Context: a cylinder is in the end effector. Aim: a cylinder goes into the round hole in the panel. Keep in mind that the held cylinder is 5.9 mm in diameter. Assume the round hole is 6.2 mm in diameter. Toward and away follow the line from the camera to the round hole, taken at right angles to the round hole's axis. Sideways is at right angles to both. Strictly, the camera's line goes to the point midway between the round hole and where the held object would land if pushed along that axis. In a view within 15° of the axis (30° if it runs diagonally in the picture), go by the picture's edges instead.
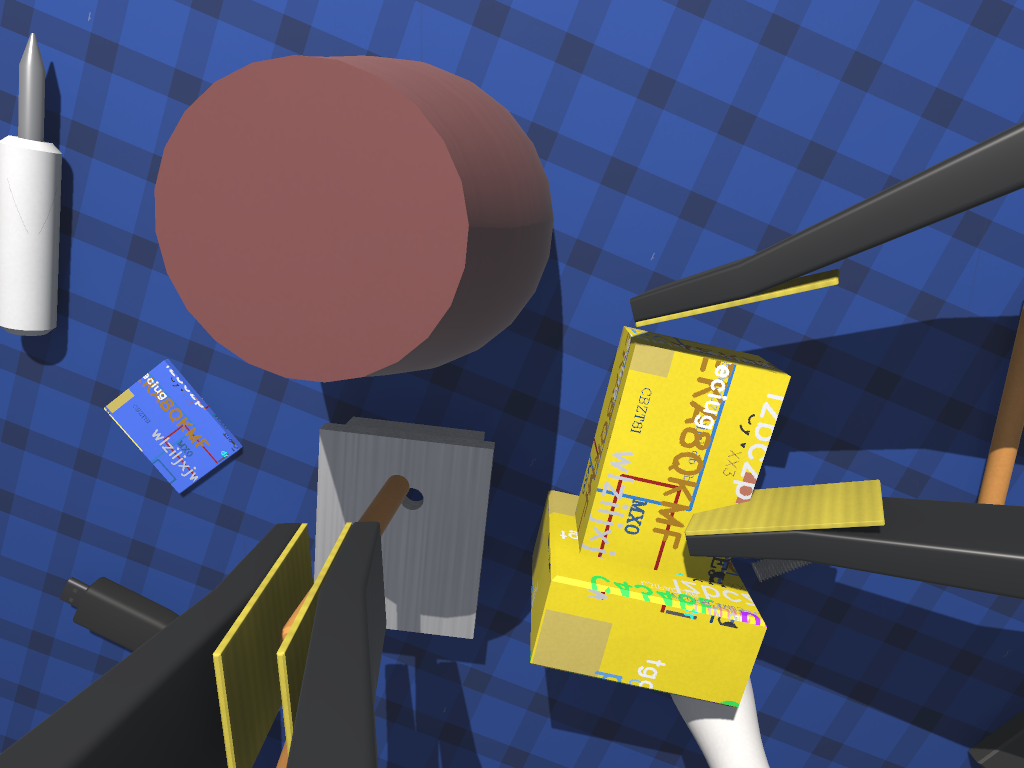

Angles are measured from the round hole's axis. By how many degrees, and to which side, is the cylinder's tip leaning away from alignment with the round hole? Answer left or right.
3 degrees, right

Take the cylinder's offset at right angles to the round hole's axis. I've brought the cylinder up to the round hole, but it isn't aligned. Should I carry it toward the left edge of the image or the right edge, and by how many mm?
The right edge, 5 mm

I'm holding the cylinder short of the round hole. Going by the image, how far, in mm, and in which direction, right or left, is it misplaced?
5 mm, left

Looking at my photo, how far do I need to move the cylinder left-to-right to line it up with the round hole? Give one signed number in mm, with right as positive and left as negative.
+5 mm

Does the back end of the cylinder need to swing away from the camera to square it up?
No

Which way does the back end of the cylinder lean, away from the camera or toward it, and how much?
Away from the camera, 3 degrees.

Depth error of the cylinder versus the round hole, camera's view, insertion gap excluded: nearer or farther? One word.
nearer

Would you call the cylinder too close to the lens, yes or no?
Yes
